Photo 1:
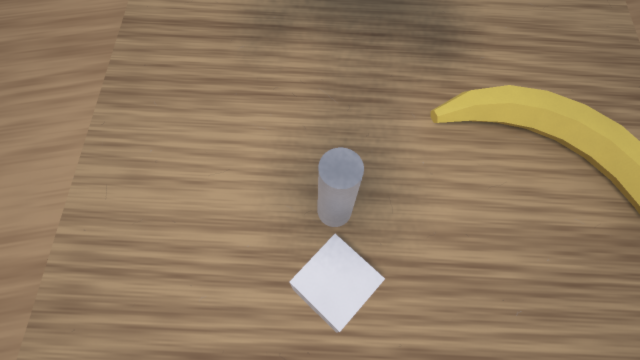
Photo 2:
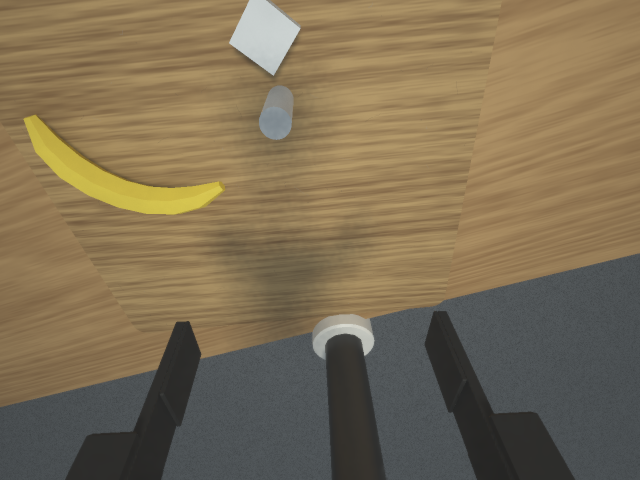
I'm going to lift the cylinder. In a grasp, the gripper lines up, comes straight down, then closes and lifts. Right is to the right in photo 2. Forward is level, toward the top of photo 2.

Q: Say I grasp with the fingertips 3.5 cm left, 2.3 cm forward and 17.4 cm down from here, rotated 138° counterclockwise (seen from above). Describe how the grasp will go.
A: A finger catches its edge, and pushes it aside.
